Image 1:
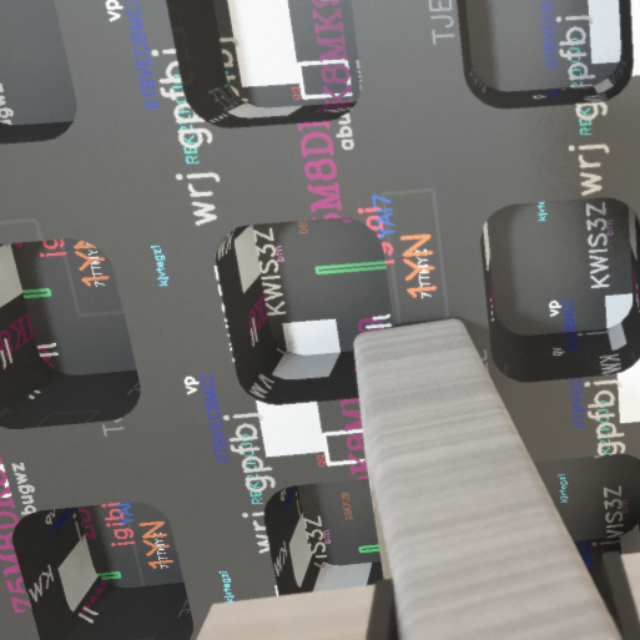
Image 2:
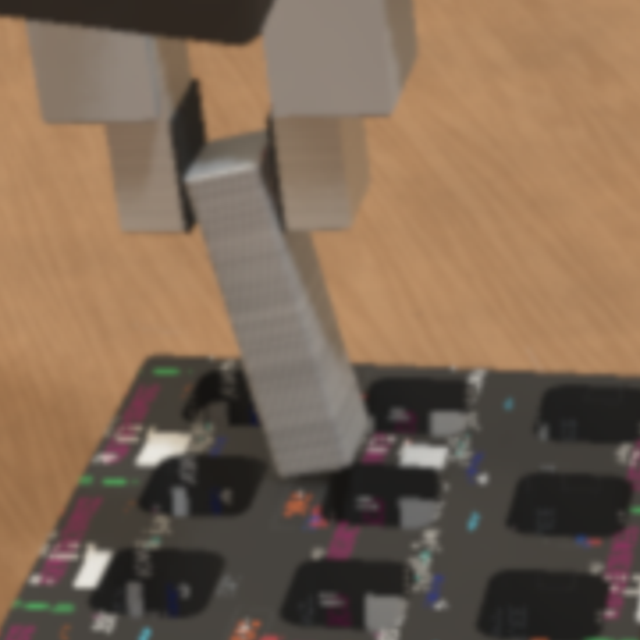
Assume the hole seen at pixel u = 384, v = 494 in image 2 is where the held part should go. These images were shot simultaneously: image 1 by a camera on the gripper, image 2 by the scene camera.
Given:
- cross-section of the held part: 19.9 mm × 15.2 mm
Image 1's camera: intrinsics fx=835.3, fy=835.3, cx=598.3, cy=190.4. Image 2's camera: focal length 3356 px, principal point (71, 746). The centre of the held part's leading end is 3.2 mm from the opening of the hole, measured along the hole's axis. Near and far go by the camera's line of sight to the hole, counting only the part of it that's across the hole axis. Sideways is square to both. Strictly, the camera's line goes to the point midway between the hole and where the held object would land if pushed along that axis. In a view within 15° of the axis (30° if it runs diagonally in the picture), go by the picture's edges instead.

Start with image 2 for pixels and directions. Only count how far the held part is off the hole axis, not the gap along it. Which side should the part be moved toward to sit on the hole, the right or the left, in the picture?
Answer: right
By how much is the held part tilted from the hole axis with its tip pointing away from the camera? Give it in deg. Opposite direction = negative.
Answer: -2
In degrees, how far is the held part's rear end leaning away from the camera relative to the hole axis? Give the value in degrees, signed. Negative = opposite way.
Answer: 2
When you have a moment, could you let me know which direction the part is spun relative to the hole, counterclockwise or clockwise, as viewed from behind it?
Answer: Clockwise
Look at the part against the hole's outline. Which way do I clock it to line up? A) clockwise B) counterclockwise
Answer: B
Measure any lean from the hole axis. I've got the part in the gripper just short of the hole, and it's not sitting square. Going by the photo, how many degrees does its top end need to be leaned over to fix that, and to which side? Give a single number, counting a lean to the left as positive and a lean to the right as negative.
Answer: -15°
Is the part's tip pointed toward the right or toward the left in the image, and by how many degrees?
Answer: Toward the right, 15°
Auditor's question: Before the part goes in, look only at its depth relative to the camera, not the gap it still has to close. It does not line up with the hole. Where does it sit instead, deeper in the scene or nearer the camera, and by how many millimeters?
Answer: Deeper in the scene, 13.8 mm
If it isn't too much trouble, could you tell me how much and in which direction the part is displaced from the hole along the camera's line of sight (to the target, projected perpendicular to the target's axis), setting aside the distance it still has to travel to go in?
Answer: 13.8 mm away from the camera
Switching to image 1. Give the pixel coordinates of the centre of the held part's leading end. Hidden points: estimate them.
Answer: (414, 388)
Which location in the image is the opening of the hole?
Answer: (309, 314)
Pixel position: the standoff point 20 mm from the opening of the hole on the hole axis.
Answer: (267, 381)
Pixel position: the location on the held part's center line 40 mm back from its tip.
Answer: (467, 566)
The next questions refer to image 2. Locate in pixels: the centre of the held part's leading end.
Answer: (324, 450)
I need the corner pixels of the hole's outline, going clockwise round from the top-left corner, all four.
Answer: (338, 460), (452, 466), (431, 530), (313, 523)
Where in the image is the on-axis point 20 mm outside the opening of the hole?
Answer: (382, 401)
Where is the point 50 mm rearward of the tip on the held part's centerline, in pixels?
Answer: (253, 222)
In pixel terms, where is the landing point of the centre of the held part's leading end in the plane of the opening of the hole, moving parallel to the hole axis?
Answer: (325, 465)
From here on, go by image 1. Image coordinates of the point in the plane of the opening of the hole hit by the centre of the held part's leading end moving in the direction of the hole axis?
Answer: (417, 378)
